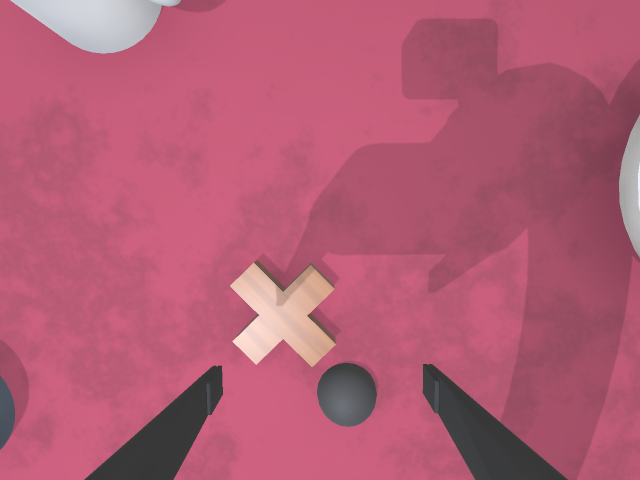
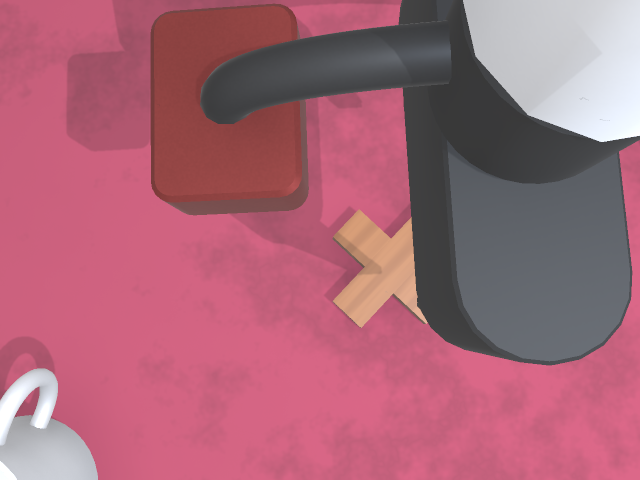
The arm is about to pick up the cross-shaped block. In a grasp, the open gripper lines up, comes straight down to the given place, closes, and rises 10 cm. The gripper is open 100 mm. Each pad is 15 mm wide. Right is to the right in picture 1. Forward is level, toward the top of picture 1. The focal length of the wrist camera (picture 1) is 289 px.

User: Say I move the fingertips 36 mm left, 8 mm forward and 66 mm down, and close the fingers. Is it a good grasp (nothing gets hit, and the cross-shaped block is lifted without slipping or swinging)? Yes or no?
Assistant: Yes

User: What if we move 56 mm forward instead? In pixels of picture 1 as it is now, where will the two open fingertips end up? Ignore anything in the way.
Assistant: (220, 269) and (425, 267)

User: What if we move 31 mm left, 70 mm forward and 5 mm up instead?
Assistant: (151, 241) and (364, 239)

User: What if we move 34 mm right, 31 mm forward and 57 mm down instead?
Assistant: (298, 291) and (443, 289)

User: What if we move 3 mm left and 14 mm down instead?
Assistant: (225, 365) and (407, 364)

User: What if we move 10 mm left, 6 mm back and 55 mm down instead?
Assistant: (235, 344) and (379, 343)

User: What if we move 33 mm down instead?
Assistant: (241, 349) and (403, 348)

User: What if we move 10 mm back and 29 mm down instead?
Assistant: (239, 369) and (405, 368)
